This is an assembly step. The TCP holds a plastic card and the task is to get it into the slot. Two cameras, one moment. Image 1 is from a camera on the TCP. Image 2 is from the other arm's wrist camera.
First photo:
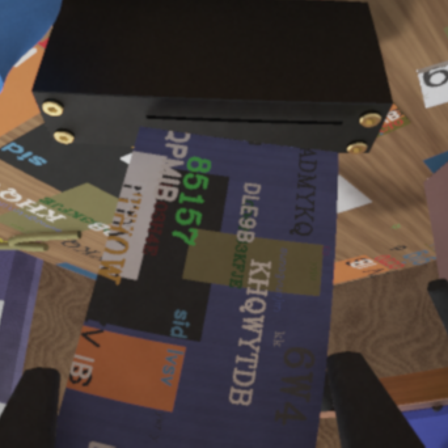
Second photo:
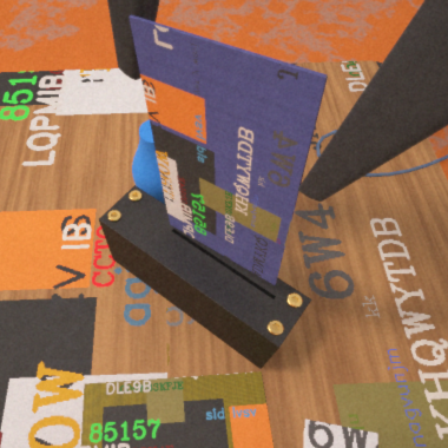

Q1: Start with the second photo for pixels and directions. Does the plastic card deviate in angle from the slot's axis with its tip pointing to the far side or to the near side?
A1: Near side
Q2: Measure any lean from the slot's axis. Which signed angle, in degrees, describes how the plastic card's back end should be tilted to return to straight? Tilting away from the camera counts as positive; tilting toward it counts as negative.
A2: -3.3°
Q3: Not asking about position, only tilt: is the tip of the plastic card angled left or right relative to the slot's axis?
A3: Right
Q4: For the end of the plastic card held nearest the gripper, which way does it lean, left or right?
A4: left
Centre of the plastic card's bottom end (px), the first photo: (238, 140)
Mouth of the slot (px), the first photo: (245, 120)
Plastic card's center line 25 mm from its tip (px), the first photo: (225, 226)
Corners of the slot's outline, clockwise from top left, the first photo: (147, 115), (341, 121), (340, 124), (148, 118)
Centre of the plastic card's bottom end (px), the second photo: (219, 252)
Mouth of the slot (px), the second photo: (221, 262)
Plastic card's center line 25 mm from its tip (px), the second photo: (218, 214)
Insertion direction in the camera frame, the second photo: [0.01, 0.46, 0.89]
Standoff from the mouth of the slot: 6.6 mm
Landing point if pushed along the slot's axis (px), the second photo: (218, 259)
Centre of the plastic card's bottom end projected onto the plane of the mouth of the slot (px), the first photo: (239, 120)
